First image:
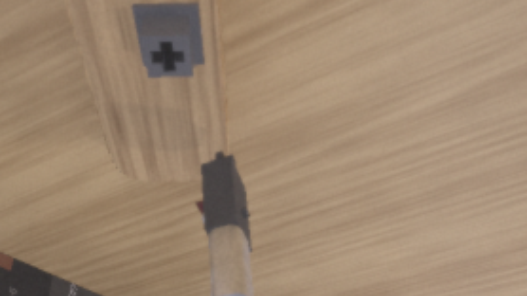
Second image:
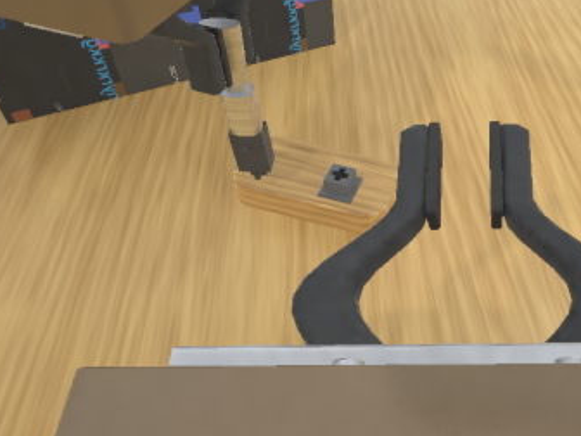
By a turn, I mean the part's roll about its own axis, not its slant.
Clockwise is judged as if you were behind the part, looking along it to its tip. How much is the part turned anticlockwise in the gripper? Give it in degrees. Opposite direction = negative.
16
